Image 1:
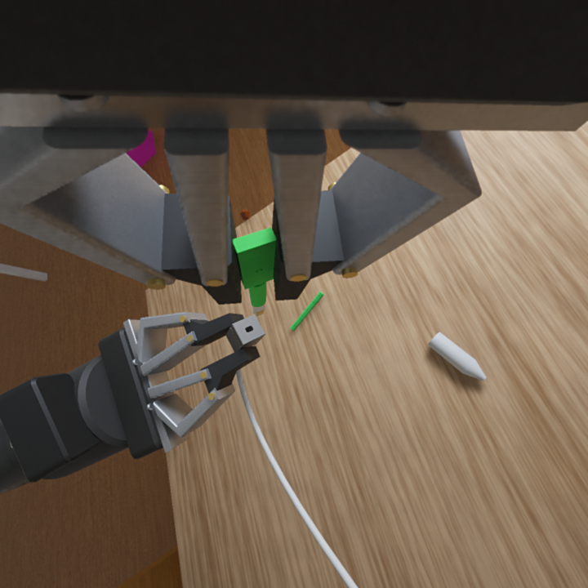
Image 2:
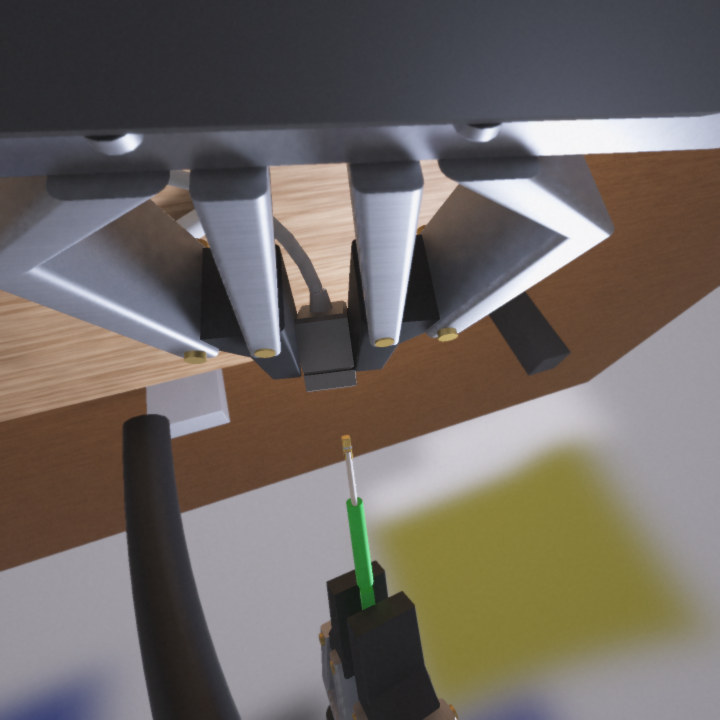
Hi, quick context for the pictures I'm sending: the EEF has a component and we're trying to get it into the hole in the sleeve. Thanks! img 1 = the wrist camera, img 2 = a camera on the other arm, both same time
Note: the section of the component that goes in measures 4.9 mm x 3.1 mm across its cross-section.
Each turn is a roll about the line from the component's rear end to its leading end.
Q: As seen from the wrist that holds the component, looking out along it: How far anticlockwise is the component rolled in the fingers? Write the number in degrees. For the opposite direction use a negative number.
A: 17.6

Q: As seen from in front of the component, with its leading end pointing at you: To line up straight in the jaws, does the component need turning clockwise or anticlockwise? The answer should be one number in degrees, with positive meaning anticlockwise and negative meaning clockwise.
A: 17.6
